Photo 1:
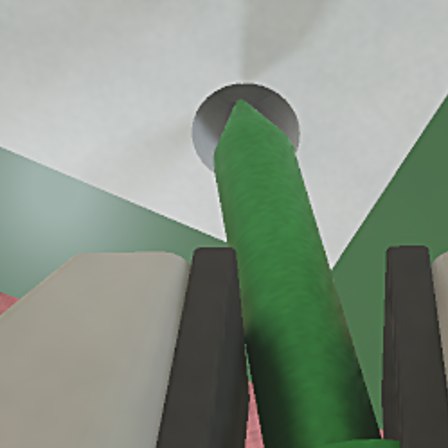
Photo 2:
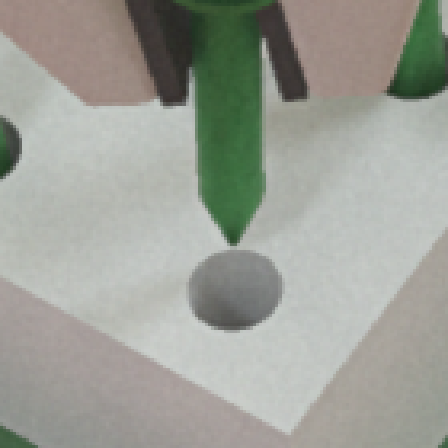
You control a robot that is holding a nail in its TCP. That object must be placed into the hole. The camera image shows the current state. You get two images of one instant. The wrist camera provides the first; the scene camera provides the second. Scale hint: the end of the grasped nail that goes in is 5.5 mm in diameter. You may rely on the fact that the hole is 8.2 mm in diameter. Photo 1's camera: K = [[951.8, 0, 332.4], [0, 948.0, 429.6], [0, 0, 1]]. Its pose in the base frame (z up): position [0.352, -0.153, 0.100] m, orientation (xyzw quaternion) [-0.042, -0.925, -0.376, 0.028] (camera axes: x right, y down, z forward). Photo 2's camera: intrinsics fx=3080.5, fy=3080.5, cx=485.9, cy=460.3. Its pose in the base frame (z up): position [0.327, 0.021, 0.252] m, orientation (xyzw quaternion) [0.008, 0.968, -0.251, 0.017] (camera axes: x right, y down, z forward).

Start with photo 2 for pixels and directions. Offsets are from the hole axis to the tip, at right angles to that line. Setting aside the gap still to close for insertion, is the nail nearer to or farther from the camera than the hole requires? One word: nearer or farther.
farther

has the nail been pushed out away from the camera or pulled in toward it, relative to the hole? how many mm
pushed out away from the camera, 3 mm

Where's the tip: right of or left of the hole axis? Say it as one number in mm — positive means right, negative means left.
+1

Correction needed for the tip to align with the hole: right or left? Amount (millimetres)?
left, 1 mm

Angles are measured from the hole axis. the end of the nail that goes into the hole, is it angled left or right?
left

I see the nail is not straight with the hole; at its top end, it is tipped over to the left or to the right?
It is tipped to the right.

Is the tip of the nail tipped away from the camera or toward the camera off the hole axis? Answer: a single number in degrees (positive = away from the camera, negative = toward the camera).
+2
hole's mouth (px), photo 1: (246, 135)
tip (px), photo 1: (241, 104)
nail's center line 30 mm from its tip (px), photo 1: (305, 374)
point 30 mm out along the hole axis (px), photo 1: (257, 396)
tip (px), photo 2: (233, 243)
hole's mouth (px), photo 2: (234, 289)
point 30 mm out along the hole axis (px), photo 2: (192, 79)
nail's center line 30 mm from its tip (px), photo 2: (226, 34)
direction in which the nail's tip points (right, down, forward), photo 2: [-0.06, 0.47, 0.88]
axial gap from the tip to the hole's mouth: 2 mm
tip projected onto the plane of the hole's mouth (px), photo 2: (235, 255)
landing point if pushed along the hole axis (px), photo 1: (240, 92)
